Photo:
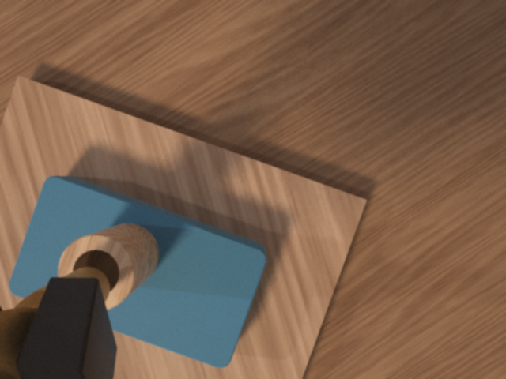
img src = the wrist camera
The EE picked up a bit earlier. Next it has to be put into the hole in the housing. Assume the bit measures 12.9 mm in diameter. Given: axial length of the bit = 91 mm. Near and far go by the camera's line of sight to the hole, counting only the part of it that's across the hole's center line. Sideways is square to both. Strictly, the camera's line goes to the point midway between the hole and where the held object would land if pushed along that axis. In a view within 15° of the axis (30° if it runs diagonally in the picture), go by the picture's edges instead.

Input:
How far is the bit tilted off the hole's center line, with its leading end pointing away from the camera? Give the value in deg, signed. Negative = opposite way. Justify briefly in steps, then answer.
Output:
If it were straight, the bit would be seen about 21° from end-on
It's seen about 13° from end-on
Its tail end leans 21 - 13 = 8° nearer to the camera, so its leading end points further from the camera
So: 8

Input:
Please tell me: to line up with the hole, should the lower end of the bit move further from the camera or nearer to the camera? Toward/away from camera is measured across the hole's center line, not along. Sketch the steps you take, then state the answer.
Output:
Leading end at [88, 288], hole at [95, 272]
Gap along the axis ≈ 6.8 mm
Pushed straight in, it lands at [95, 283]
Its miss has a component of 6.4 px further from the camera
Scale that way ≈ 3.23 px/mm
Offset = 6.4 / 3.23 = 2.0 mm
So: nearer

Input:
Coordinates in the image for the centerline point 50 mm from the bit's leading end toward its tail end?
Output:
[38, 324]

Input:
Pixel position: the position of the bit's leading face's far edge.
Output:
[72, 297]

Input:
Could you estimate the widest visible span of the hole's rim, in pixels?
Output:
47 px

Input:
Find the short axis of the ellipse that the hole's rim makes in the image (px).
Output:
46 px

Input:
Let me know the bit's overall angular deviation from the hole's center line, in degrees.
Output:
8°
